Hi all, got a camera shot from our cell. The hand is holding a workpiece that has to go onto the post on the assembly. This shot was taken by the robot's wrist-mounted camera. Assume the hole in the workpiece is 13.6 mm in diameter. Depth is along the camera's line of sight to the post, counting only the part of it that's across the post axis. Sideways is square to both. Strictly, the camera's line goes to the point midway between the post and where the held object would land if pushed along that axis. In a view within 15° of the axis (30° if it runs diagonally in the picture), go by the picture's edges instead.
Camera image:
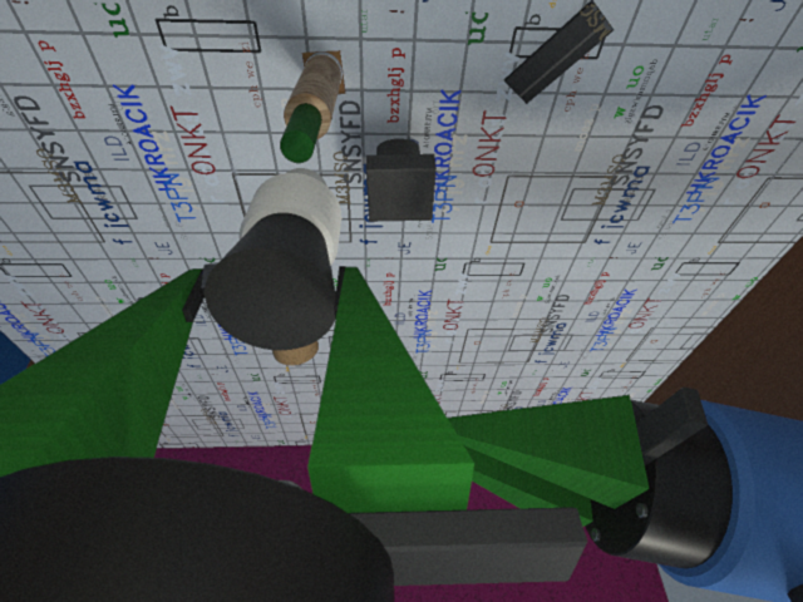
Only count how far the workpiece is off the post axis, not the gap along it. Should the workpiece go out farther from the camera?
No
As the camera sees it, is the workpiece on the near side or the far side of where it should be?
the far side
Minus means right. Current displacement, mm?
-6.9 mm
